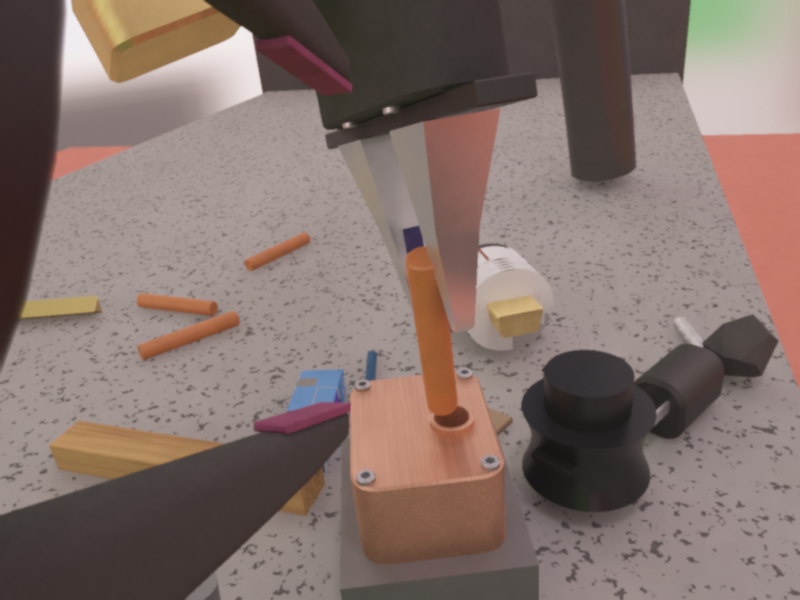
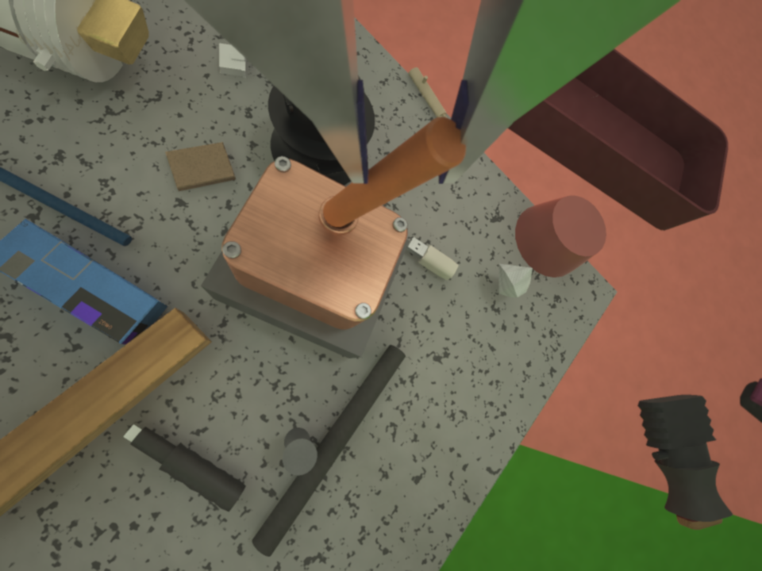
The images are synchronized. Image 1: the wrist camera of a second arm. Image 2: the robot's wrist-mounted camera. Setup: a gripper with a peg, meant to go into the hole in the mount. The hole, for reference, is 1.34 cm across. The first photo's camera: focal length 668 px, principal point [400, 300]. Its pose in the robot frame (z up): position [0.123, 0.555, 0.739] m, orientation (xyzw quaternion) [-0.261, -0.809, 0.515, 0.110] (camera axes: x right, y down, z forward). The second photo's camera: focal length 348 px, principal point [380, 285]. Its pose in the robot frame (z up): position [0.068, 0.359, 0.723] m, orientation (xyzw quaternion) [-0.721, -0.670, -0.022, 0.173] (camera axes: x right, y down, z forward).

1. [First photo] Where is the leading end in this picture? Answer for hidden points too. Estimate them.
[442, 404]
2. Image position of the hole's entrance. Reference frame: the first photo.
[451, 415]
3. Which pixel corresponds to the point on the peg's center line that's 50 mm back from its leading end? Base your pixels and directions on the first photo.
[430, 308]
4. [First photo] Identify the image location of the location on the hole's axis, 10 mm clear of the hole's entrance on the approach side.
[450, 394]
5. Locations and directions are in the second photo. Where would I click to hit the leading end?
[336, 213]
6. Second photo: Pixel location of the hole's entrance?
[339, 213]
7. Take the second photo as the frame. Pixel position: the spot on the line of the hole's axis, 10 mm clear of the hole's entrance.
[343, 203]
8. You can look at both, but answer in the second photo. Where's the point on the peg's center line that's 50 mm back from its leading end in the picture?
[399, 172]
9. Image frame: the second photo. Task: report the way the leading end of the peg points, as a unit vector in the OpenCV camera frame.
[-0.47, 0.05, 0.88]
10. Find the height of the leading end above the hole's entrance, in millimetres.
4.9 mm
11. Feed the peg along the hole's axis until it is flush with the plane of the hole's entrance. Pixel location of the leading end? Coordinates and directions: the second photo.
[334, 218]
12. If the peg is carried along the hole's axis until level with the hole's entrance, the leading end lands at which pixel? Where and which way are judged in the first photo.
[443, 415]
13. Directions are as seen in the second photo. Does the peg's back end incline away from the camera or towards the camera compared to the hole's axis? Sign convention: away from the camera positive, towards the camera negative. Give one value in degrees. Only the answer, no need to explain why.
-5
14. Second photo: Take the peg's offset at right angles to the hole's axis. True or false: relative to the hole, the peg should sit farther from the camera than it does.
True
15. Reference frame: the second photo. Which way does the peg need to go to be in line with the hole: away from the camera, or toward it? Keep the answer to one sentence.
It needs to go away from the camera.
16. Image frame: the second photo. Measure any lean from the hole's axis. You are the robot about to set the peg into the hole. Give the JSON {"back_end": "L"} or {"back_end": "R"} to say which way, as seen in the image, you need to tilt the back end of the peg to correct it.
{"back_end": "L"}
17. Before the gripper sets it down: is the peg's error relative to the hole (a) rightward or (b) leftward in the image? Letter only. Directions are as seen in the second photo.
b
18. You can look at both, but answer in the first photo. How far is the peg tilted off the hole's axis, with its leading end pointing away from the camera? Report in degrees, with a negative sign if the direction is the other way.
16
